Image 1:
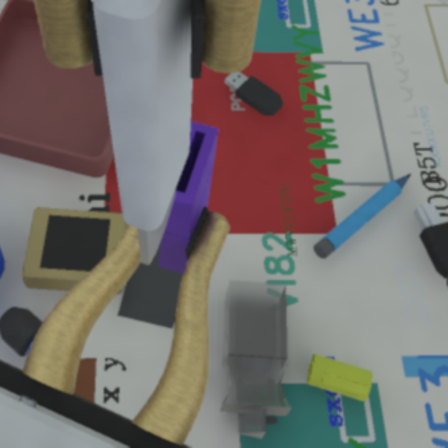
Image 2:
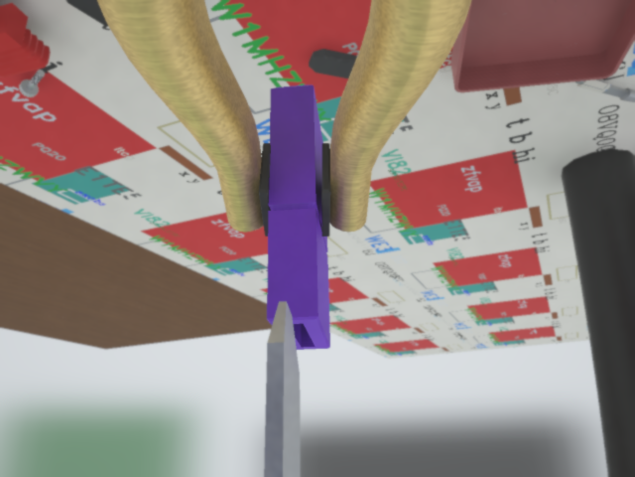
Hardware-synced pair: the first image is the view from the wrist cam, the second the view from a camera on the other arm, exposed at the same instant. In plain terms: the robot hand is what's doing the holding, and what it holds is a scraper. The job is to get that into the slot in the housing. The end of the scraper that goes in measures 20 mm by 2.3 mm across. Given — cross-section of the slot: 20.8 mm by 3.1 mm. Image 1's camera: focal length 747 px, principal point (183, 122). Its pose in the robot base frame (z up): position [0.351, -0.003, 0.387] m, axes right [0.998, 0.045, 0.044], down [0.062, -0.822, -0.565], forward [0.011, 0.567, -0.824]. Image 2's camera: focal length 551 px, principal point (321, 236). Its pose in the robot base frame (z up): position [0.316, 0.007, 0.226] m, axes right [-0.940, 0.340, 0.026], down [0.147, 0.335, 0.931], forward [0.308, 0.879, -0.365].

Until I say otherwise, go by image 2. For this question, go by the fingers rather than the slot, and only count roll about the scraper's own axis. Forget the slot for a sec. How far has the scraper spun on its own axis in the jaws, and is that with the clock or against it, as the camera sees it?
17 degrees with the clock
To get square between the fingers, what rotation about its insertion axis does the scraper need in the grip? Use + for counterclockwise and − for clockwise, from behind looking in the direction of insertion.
17°
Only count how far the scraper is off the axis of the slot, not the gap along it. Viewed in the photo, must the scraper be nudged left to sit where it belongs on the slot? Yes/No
No
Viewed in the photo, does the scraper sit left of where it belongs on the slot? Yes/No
Yes
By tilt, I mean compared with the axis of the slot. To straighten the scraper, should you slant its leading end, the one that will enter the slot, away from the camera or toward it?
toward
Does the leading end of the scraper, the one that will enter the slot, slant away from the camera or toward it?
away
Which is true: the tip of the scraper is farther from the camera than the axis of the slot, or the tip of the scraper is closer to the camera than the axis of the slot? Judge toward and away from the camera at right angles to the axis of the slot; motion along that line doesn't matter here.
Closer
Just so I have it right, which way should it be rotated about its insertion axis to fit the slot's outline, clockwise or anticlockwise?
Anticlockwise
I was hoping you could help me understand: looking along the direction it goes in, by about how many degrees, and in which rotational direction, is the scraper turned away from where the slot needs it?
2° clockwise
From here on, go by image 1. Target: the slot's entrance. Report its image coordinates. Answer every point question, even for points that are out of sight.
(190, 161)
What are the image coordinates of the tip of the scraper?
(158, 239)
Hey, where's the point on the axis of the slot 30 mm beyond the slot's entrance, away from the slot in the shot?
(195, 101)
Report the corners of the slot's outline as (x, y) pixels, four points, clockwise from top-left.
(195, 130), (205, 133), (185, 193), (174, 190)
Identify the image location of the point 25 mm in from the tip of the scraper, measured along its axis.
(157, 201)
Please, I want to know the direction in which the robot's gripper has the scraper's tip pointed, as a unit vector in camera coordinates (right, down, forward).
[-0.02, 0.50, 0.87]
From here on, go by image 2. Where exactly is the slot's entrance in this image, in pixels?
(302, 336)
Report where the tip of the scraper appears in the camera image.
(285, 309)
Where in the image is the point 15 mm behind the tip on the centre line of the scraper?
(284, 409)
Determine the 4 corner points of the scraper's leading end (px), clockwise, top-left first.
(278, 301), (286, 301), (291, 315), (284, 316)
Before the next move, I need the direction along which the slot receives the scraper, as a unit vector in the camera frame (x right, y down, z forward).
[-0.02, -0.92, 0.39]
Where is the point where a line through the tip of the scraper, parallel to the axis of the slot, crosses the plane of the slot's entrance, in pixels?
(285, 298)
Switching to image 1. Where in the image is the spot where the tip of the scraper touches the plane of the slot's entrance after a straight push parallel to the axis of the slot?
(158, 242)
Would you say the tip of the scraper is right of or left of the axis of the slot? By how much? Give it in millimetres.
7.4 mm left
